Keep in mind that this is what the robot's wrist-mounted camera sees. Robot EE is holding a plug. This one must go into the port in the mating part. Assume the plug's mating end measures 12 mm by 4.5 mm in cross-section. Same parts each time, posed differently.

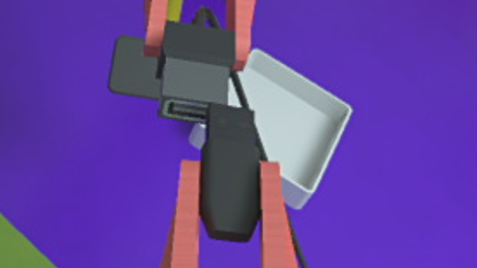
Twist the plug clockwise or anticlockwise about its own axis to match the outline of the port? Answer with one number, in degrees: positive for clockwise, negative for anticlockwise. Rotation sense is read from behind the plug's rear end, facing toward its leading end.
-3
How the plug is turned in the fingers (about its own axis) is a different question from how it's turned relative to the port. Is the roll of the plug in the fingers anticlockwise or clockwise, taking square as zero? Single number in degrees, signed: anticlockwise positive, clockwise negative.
-16
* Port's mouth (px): [192, 111]
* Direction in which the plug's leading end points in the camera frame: [0.00, -0.82, 0.57]

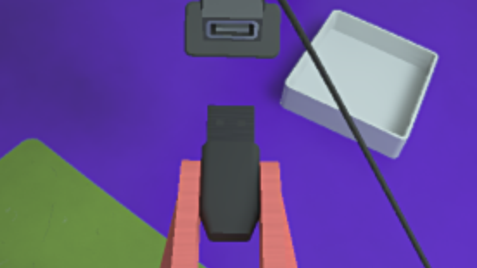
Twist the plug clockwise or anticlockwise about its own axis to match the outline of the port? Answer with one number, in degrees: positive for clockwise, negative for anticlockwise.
0
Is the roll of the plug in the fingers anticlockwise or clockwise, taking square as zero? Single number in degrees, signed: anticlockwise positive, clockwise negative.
0
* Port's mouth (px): [232, 29]
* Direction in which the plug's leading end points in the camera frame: [0.01, -0.83, 0.55]

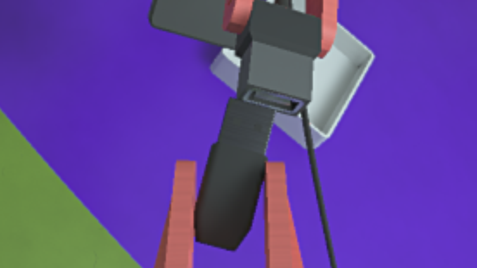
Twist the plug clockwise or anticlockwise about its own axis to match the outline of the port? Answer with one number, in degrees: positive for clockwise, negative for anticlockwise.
+9
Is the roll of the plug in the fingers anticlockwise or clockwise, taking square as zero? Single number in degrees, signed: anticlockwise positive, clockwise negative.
-7
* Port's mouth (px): [273, 101]
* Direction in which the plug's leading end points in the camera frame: [0.25, -0.94, 0.23]

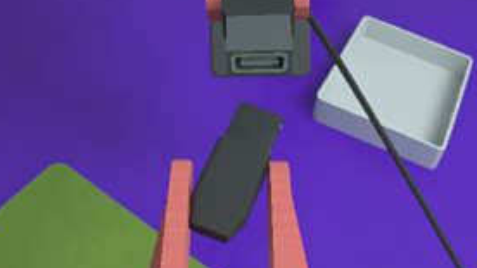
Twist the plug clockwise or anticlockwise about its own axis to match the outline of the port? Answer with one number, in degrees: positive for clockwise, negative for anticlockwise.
-8
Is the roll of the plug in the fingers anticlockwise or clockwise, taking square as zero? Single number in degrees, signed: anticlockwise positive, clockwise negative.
-3
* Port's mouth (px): [259, 62]
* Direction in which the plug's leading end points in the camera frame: [0.36, -0.79, 0.50]

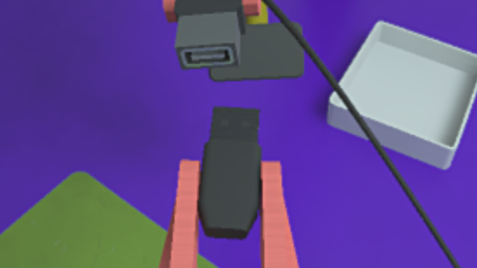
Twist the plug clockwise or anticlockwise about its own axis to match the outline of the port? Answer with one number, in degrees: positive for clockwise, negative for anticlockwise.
-8
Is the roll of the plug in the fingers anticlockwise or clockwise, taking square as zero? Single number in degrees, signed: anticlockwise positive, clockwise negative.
0
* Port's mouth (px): [207, 56]
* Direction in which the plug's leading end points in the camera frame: [0.07, -0.79, 0.61]

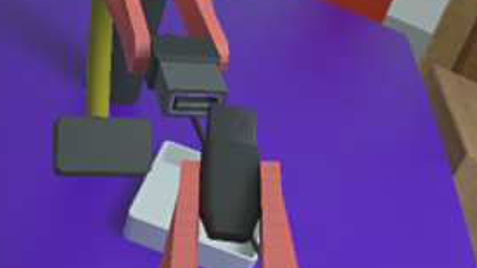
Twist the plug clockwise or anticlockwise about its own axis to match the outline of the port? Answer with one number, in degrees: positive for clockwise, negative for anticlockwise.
0
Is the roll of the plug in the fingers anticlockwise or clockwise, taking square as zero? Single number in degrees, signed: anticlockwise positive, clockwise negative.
-16
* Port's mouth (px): [195, 104]
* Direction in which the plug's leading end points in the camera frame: [0.01, -0.83, 0.55]

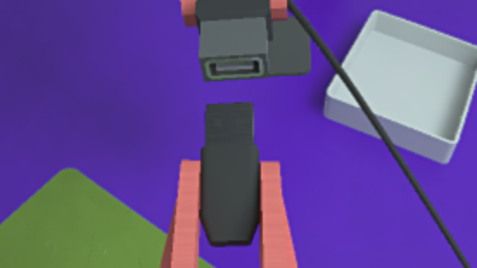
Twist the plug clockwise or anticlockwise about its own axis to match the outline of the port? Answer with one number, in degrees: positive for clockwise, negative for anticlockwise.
-1
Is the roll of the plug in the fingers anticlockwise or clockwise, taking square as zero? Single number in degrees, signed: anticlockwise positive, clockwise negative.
+6
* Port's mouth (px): [234, 68]
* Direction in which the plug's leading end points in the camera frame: [0.00, -0.90, 0.43]

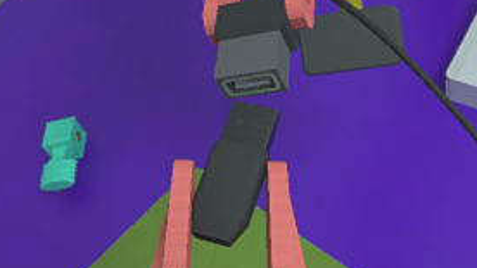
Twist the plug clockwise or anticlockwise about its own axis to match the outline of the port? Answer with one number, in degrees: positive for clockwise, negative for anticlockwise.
-12
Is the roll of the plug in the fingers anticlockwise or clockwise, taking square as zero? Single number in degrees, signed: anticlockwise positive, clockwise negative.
+12
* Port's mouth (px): [250, 84]
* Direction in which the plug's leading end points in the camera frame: [0.32, -0.86, 0.40]
